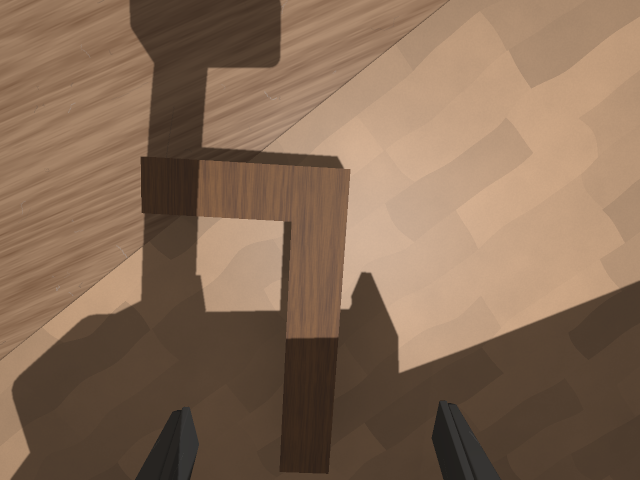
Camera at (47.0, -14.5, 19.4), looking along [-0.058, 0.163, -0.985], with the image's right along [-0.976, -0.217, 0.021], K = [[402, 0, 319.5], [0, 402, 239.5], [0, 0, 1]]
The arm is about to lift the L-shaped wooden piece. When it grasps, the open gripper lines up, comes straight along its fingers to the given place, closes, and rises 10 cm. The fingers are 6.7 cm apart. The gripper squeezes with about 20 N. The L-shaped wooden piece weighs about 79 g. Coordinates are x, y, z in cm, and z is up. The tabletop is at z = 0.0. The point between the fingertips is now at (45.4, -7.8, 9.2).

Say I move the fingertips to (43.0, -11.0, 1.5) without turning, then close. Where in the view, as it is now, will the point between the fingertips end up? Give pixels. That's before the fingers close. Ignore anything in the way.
(380, 265)

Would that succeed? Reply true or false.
false
